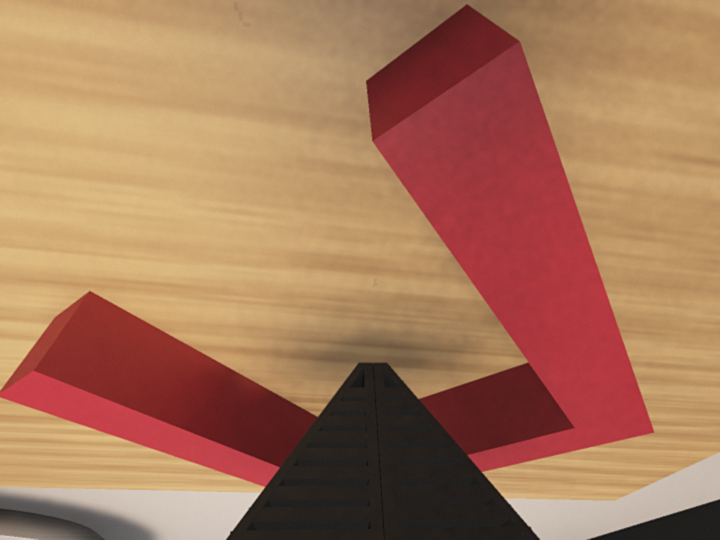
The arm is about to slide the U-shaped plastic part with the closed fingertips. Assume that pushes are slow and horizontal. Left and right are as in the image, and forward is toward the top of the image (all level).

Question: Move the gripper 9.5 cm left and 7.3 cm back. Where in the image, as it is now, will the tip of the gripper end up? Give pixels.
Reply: (157, 464)

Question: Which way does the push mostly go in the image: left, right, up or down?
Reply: left

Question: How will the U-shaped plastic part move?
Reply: It slides, and turns counterclockwise by about 10° (seen from above).
